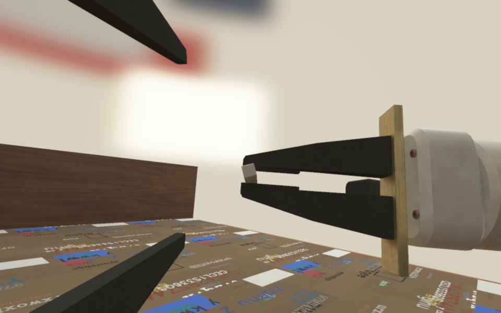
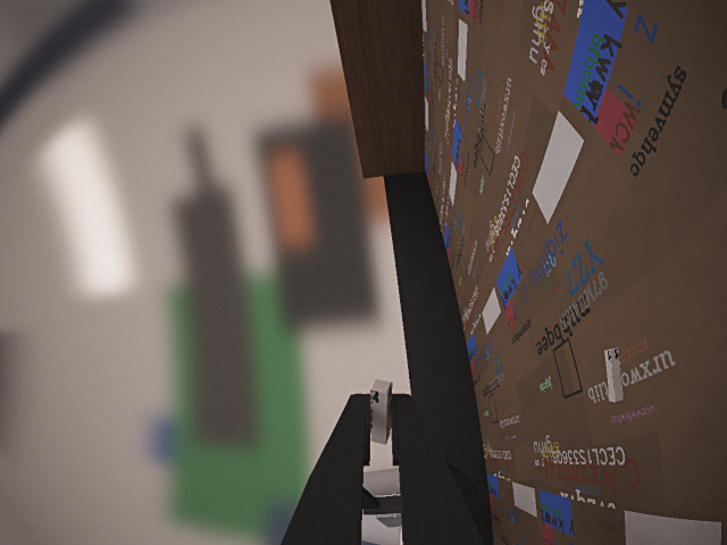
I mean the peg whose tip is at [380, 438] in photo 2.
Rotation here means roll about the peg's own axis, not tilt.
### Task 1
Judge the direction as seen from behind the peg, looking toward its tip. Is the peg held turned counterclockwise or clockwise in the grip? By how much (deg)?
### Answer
Clockwise, 18.4°

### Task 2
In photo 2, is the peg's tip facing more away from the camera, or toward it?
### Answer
Away
